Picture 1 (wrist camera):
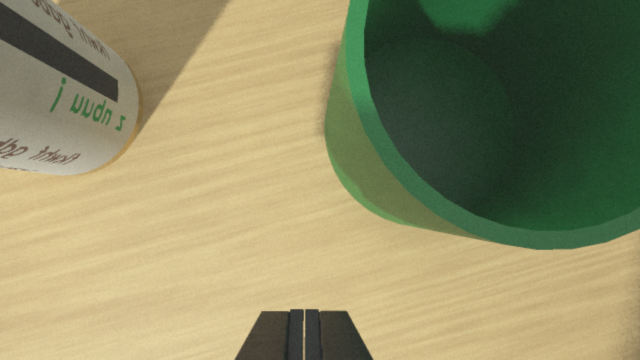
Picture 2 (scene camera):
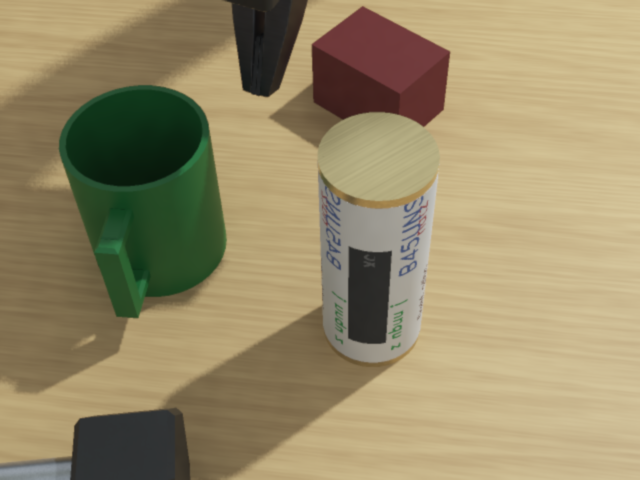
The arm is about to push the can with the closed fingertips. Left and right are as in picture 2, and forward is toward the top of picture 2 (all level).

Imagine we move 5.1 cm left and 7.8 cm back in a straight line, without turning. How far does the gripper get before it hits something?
About 3.6 cm
